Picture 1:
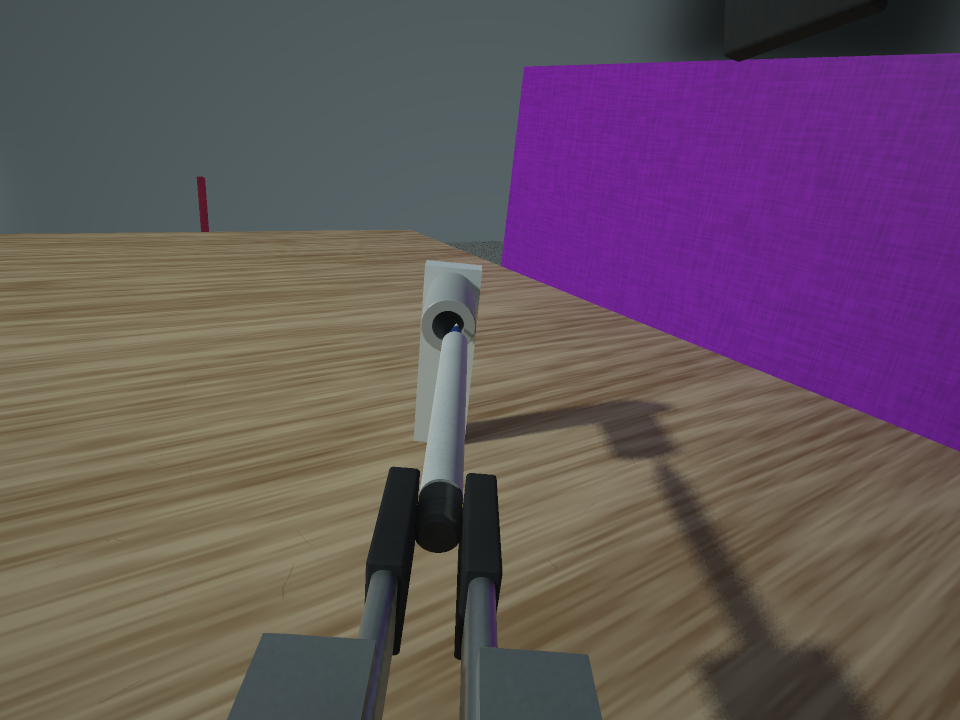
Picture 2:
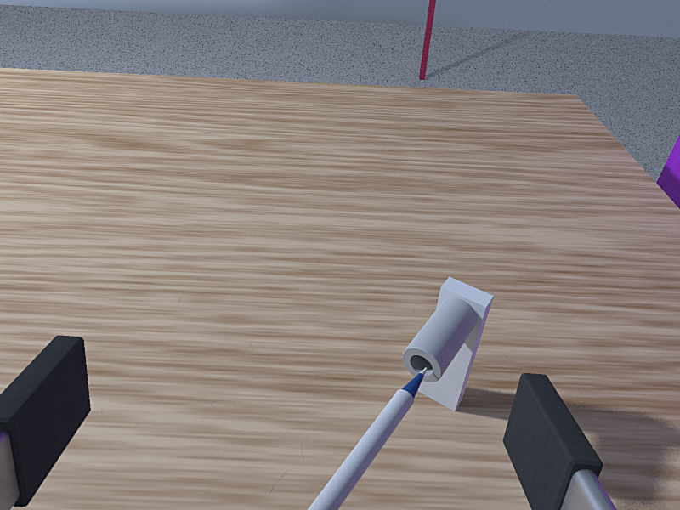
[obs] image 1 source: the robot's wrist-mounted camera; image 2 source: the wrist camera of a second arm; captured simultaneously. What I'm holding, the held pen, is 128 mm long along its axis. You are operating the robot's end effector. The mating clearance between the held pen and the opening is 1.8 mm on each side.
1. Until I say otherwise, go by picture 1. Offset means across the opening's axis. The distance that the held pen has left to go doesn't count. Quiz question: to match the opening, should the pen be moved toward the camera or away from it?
Away from it

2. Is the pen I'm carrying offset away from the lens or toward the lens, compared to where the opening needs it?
It's offset toward the lens.

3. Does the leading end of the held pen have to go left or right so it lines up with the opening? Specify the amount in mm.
left, 3.3 mm

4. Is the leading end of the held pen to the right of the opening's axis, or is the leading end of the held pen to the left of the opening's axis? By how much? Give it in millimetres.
right, 3.3 mm

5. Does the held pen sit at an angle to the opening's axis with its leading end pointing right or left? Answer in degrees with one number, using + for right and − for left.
1

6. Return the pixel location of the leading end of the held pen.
(456, 324)

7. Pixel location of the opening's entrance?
(448, 326)

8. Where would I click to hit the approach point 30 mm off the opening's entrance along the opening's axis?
(445, 353)

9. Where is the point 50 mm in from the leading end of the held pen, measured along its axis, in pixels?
(452, 374)

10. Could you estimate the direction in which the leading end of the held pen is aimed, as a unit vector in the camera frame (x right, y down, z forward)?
[-0.01, -0.38, 0.93]

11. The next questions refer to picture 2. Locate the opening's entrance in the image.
(421, 365)

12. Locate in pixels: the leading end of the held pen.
(426, 368)

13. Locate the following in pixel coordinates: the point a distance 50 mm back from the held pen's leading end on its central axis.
(373, 440)

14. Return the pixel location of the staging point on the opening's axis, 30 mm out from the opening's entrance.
(391, 406)

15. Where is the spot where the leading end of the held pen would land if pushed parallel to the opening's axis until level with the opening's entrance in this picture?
(427, 366)

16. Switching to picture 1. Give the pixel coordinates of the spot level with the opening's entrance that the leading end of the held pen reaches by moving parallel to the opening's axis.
(456, 323)
